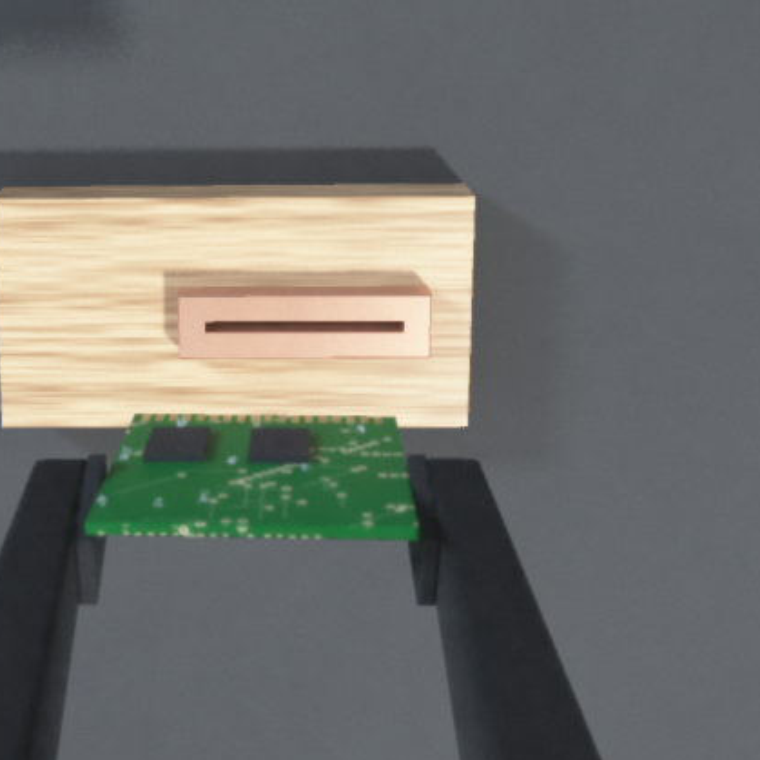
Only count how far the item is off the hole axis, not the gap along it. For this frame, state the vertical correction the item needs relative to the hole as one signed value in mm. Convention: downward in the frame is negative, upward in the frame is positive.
-5.0 mm
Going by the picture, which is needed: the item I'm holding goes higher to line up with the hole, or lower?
lower
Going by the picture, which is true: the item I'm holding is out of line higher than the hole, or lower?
higher
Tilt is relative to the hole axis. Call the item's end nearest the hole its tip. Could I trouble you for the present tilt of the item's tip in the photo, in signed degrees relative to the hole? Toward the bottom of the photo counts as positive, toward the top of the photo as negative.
+2°
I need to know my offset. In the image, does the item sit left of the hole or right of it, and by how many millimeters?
Left of it, 8.5 mm
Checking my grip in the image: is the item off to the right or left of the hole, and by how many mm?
Left, 8.5 mm
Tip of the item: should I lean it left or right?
Left.
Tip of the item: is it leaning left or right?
Right.
